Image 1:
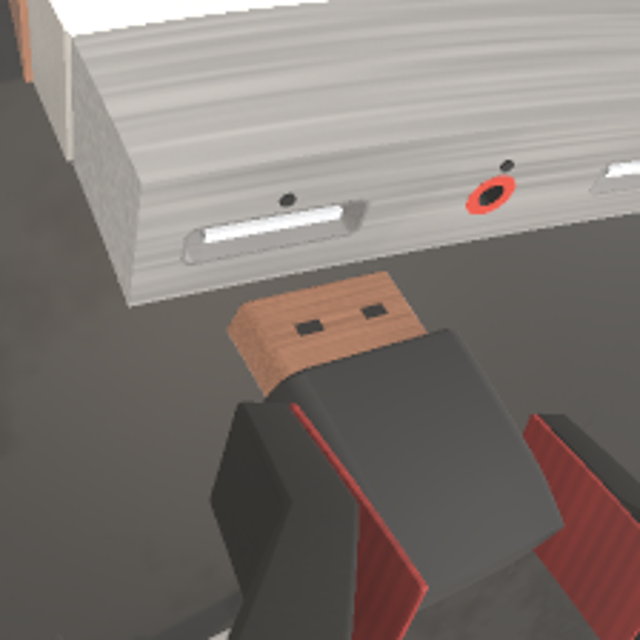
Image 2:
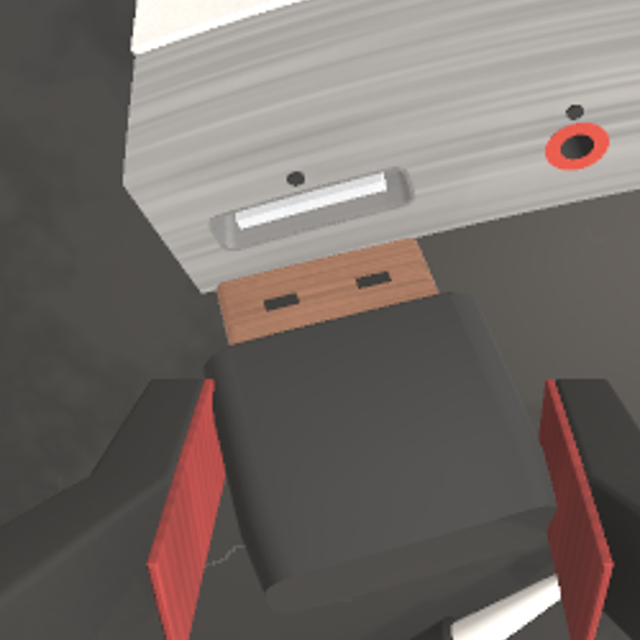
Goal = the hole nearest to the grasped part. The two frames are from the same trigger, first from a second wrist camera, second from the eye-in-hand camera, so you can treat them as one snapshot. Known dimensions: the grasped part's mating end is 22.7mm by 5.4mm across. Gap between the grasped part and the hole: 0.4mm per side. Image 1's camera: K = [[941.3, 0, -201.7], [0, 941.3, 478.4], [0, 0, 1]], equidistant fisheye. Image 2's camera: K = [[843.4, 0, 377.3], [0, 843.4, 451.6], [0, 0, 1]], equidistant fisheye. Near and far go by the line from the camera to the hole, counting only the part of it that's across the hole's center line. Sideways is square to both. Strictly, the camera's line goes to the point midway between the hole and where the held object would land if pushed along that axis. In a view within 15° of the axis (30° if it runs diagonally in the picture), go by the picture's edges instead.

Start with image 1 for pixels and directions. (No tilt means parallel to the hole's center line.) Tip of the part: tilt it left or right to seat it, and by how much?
Right by 8°

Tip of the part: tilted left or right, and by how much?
Left by 8°

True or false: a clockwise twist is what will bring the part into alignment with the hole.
False
